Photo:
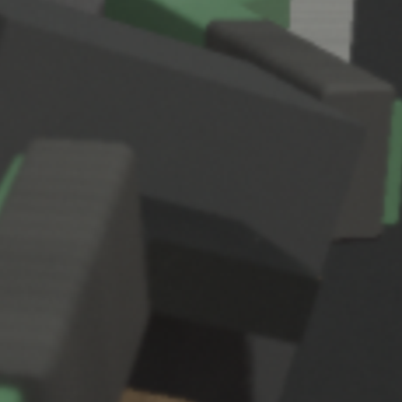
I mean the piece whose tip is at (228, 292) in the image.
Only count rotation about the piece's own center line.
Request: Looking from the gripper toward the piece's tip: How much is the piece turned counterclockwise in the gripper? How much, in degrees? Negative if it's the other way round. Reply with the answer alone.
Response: 16
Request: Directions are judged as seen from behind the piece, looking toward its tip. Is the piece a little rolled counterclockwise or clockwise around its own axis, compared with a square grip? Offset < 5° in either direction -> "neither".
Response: counterclockwise
